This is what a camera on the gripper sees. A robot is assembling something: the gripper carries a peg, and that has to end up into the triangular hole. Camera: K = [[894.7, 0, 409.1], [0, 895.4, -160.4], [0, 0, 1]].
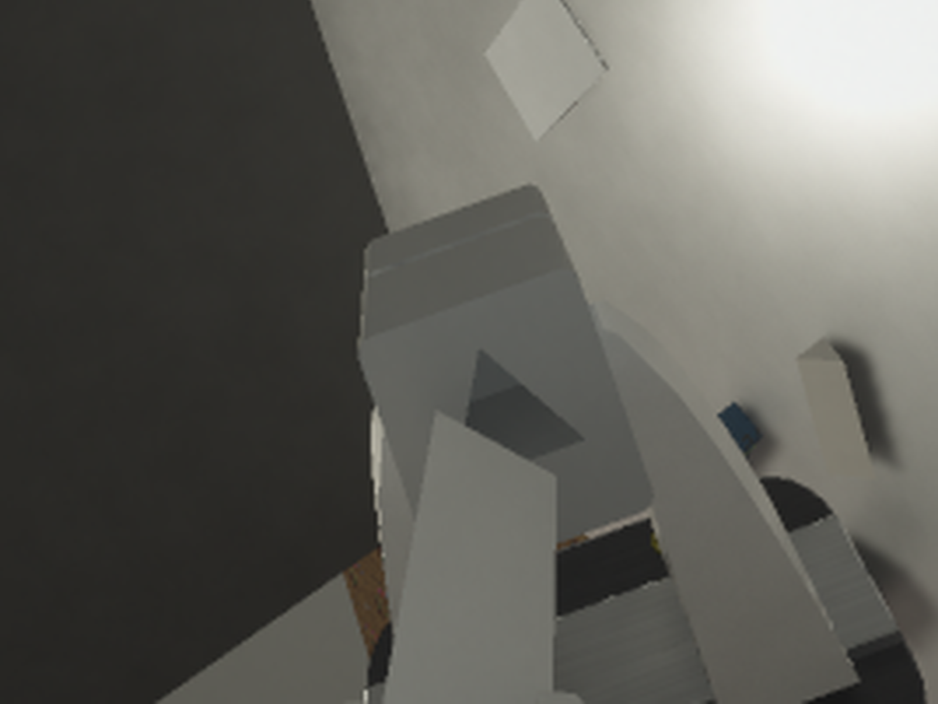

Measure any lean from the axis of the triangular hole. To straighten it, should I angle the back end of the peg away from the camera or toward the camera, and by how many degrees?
Toward the camera, 11 degrees

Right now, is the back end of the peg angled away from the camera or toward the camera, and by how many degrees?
Away from the camera, 11 degrees

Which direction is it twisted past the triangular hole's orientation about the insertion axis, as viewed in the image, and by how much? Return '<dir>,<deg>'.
counterclockwise,15

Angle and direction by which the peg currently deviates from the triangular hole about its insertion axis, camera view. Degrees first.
15° counterclockwise

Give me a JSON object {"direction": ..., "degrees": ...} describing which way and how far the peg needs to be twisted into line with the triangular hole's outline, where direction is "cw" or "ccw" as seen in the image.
{"direction": "cw", "degrees": 15}

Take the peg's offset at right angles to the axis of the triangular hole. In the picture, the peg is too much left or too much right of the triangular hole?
Too much left

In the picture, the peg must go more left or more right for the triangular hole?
More right

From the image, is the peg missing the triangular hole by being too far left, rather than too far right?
Yes

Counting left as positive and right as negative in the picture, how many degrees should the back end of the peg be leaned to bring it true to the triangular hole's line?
-13°

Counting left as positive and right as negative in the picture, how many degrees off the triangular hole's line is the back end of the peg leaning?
13°

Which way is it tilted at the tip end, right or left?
right

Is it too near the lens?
No
